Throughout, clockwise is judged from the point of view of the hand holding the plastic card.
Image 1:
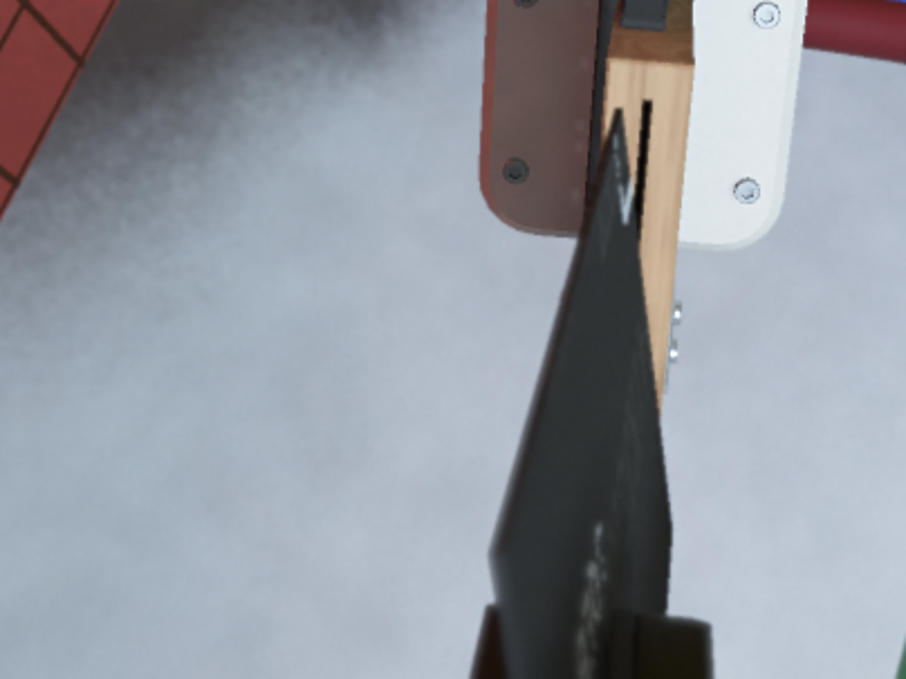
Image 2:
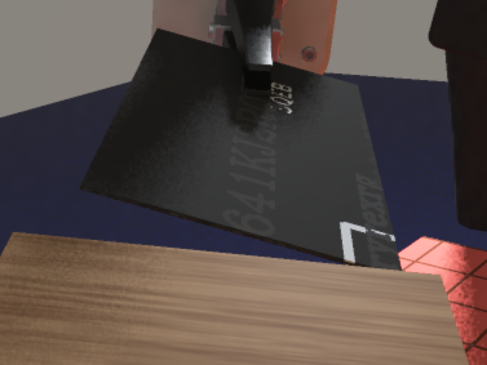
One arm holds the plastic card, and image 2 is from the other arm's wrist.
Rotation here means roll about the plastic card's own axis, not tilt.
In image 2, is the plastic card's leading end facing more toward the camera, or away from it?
Toward
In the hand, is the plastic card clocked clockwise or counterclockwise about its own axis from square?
Counterclockwise
